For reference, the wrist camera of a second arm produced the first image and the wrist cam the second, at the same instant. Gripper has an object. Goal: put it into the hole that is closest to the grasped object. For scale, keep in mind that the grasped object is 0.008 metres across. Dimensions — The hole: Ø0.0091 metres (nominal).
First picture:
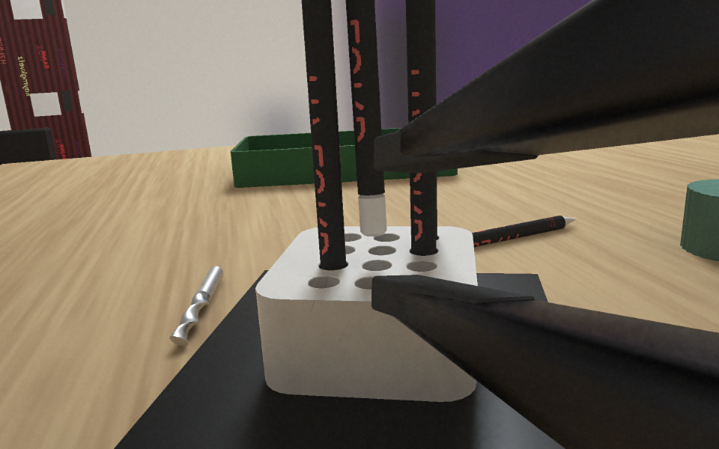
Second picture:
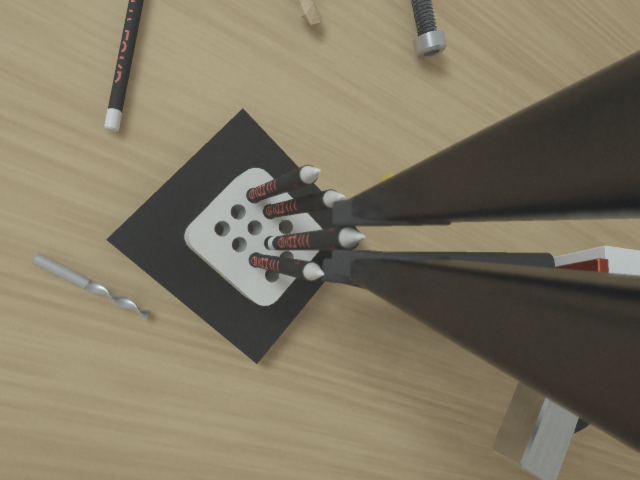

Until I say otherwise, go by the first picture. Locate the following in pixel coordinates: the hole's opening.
[376, 265]

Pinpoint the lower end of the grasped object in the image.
[373, 234]

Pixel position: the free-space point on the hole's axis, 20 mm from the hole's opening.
[374, 201]

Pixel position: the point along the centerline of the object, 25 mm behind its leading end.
[368, 150]

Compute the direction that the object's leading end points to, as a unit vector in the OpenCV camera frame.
[0.06, 0.97, 0.21]

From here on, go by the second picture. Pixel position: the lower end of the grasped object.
[274, 243]

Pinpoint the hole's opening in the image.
[271, 243]

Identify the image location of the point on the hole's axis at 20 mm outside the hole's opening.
[281, 243]

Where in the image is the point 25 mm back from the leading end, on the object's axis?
[284, 242]

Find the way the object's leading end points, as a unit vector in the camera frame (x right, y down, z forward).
[-0.32, 0.03, 0.95]

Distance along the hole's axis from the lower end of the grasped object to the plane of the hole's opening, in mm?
9.7 mm

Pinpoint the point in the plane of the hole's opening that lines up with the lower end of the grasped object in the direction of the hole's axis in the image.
[269, 243]

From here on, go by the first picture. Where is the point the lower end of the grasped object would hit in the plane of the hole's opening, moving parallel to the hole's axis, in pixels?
[375, 264]

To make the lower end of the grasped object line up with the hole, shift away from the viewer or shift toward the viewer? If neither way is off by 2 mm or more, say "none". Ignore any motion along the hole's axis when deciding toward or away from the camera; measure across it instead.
none

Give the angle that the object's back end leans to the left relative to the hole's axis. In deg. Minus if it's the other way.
1

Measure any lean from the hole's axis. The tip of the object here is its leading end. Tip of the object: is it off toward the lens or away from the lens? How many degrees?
Toward the lens, 4°

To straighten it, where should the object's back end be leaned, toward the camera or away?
It should be leaned toward the camera.

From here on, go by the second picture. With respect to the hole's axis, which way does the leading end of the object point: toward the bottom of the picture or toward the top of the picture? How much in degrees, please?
2° down
